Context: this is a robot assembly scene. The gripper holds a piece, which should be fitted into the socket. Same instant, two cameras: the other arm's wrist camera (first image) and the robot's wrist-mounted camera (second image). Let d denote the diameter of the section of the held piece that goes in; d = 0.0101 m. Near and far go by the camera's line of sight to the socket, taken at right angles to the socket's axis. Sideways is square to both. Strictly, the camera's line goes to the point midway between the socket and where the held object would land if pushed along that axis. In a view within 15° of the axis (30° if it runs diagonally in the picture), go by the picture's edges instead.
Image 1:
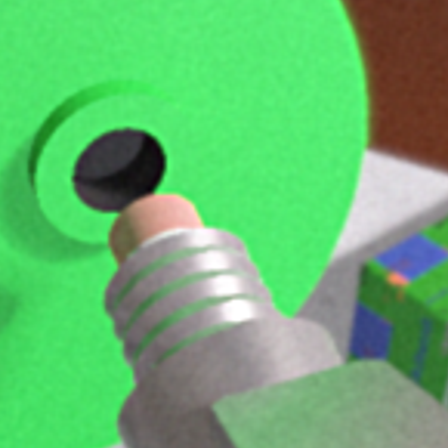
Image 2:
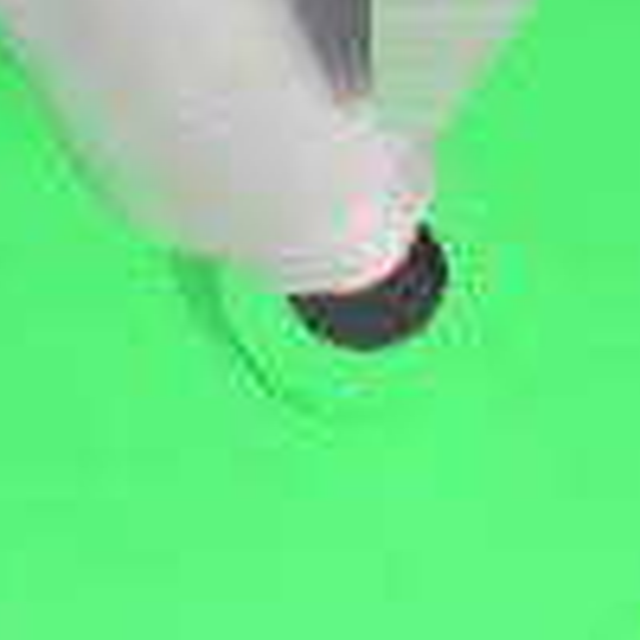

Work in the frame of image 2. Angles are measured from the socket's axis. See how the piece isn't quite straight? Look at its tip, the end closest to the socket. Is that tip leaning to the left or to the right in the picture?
Right
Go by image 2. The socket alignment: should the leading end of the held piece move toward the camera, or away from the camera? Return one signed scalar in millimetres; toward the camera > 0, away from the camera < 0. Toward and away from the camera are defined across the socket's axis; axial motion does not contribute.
0
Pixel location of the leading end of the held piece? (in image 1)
(150, 225)
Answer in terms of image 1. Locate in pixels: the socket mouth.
(119, 171)
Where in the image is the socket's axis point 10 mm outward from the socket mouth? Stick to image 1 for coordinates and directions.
(148, 218)
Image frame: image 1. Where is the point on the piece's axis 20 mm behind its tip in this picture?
(218, 372)
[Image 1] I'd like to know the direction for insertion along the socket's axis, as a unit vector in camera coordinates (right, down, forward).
[-0.32, -0.50, 0.80]
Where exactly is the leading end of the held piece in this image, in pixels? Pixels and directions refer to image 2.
(342, 223)
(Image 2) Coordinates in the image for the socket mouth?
(364, 274)
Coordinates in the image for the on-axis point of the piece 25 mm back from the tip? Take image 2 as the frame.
(230, 48)
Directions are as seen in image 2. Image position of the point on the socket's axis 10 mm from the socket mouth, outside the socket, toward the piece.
(363, 214)
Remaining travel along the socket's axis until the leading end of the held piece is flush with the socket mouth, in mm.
10 mm
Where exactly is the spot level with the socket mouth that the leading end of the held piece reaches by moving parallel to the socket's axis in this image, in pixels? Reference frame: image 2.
(344, 279)
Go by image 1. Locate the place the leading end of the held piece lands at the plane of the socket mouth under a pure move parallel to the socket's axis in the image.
(123, 180)
